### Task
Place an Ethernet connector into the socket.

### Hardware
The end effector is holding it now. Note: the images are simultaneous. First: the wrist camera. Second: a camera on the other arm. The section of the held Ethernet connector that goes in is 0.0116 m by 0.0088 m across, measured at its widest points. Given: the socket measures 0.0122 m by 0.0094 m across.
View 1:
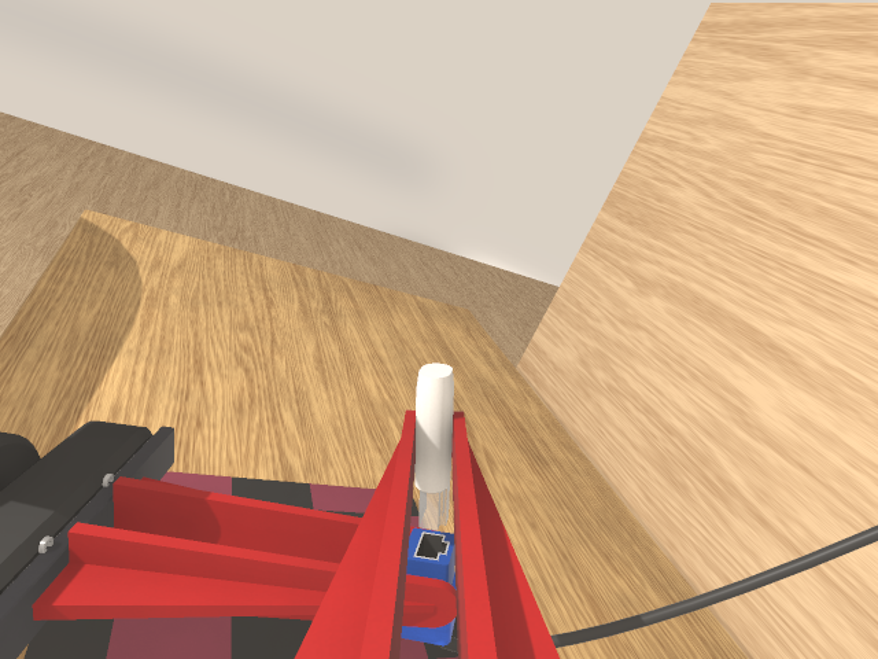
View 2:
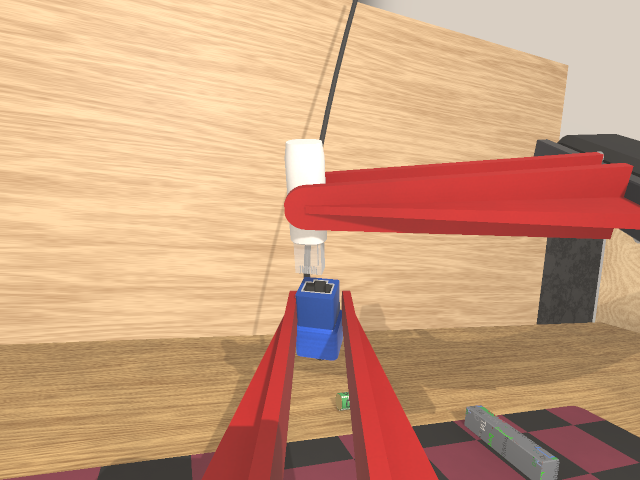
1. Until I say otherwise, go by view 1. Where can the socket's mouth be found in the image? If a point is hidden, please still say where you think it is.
(430, 545)
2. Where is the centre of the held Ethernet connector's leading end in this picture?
(431, 519)
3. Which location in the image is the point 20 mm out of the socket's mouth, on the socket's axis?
(431, 495)
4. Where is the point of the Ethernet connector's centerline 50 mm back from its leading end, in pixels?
(435, 386)
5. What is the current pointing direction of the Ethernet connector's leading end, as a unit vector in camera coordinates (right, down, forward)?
[-0.03, 0.96, 0.28]
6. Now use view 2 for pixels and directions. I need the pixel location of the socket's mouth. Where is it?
(318, 287)
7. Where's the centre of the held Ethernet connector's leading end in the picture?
(310, 270)
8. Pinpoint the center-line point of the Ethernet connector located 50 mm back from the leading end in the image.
(304, 156)
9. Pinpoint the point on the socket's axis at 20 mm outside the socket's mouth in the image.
(316, 247)
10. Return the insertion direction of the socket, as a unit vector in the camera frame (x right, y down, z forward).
[0.03, 0.90, 0.43]
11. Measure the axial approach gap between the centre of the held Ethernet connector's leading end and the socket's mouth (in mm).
8.5 mm
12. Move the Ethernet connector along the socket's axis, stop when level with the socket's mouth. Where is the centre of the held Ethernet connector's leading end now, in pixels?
(311, 287)
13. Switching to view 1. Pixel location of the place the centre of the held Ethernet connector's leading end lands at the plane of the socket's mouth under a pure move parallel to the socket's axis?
(431, 540)
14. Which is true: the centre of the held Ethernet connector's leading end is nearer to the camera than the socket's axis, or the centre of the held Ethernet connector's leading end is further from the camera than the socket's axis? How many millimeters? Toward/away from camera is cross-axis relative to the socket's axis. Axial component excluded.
Further, 3.0 mm
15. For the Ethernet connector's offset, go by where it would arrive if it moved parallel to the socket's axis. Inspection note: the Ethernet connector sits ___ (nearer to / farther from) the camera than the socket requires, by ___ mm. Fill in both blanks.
Farther from, 3.0 mm
